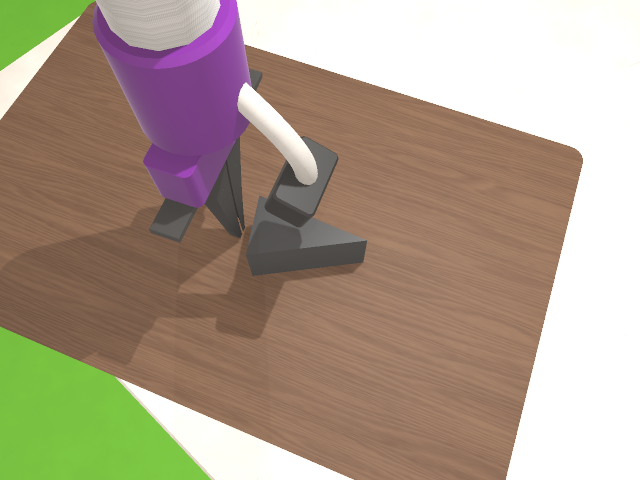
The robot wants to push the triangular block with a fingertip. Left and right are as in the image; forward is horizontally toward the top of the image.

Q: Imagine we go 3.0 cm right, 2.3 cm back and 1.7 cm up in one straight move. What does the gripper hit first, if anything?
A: The triangular block
